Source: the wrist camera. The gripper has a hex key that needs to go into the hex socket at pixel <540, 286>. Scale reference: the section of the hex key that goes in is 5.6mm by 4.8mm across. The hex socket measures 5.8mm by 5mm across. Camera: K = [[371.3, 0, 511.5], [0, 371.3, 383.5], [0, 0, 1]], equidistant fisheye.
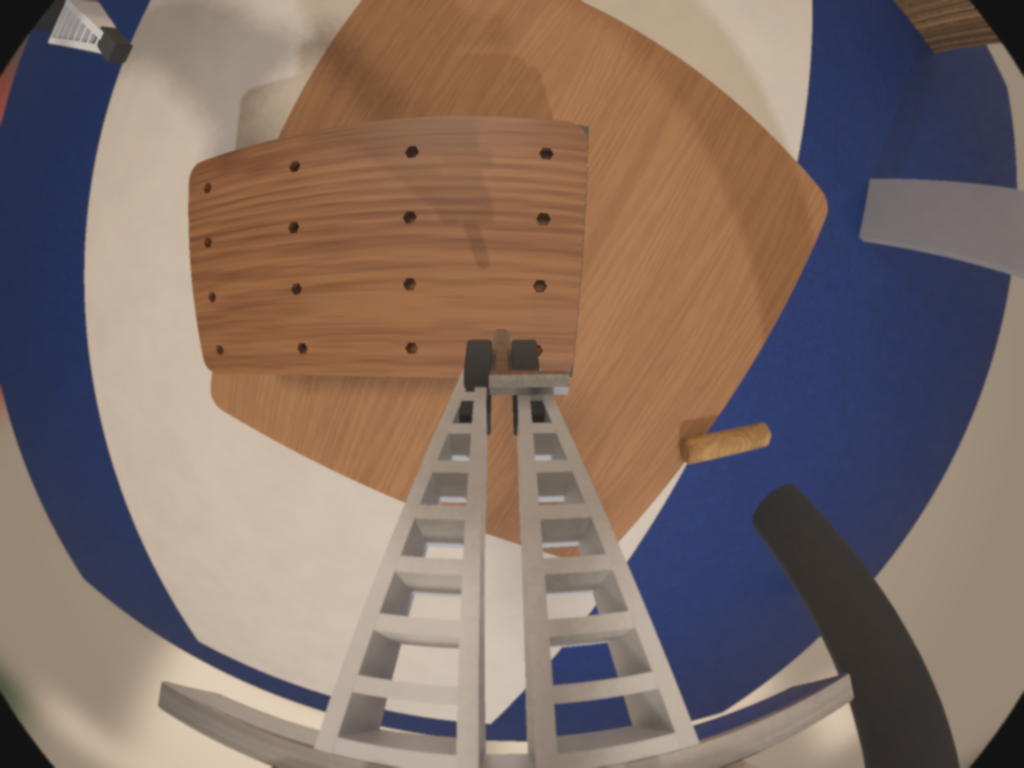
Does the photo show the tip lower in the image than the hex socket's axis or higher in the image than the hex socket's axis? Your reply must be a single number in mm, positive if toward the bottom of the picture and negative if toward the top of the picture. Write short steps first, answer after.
Tip at (501, 335), hex socket at (540, 286)
Gap along the axis ≈ 24.8 mm
Pushed straight in, it lands at (500, 320)
Its miss has a component of 34.0 px toward the bottom of the picture
Scale that way ≈ 2.47 px/mm
Offset = 34.0 / 2.47 = 13.8 mm
Answer: 13.8
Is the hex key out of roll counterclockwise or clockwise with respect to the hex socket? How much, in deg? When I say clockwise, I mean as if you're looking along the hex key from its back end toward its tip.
2° counterclockwise
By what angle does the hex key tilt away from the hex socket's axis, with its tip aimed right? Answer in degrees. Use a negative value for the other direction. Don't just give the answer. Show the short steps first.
Tip at (501, 335)
30 mm back along its center line: (501, 364)
If it were straight, that would be at (503, 364)
The difference has a component of 2.0 px left
At about 3.87 px/mm, that's 2.0 / 3.87 = 0.5 mm
Its back end leans asin(0.5 / 30) = 1° that way, so its tip points right
Answer: 1
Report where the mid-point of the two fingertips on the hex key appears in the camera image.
(501, 350)
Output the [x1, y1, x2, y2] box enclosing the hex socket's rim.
[533, 279, 546, 292]
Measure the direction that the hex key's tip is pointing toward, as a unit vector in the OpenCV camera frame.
[-0.03, -0.37, 0.93]
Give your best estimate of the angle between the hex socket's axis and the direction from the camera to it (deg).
10
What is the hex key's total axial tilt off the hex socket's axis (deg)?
1
